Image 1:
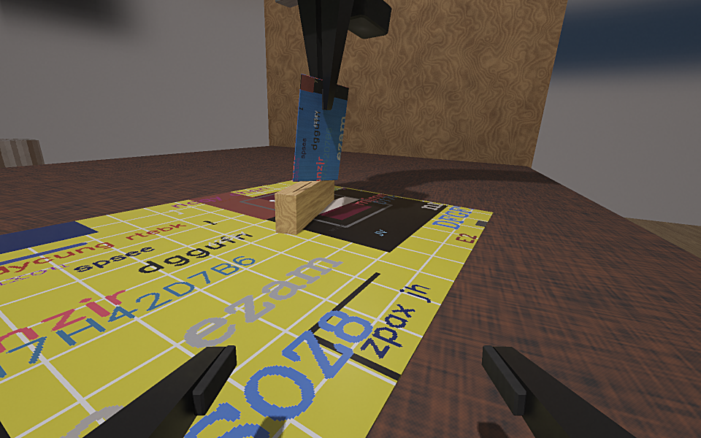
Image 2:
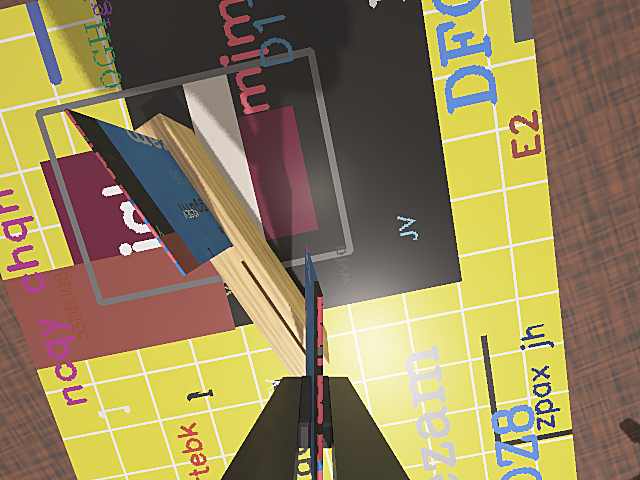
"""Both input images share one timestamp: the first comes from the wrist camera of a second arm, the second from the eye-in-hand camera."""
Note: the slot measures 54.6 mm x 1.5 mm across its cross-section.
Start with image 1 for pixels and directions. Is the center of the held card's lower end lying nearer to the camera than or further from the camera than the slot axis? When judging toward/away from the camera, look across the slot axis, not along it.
nearer
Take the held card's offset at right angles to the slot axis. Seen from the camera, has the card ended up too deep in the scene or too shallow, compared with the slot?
Too shallow
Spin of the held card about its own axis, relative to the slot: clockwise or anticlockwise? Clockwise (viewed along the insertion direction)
clockwise
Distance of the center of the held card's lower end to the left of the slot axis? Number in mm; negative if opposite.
-12
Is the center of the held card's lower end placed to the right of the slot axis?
yes
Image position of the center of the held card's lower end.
[316, 180]
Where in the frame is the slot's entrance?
[303, 186]
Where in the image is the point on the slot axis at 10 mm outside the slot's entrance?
[303, 175]
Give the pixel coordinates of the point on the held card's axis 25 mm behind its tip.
[319, 153]
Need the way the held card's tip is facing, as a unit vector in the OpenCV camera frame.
[-0.14, 0.95, 0.27]
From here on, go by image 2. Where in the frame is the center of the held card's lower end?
[306, 306]
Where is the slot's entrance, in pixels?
[275, 309]
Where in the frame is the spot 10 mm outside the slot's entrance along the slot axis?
[272, 317]
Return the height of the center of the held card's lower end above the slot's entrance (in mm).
7
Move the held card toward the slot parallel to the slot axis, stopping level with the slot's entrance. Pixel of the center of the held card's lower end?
[306, 301]
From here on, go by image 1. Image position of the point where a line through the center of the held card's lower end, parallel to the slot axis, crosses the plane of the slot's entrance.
[316, 188]
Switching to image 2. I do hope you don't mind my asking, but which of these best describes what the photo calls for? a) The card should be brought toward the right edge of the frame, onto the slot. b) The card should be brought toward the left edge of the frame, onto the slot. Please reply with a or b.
b
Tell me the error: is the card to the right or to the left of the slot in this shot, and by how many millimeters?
To the right, 13 millimeters
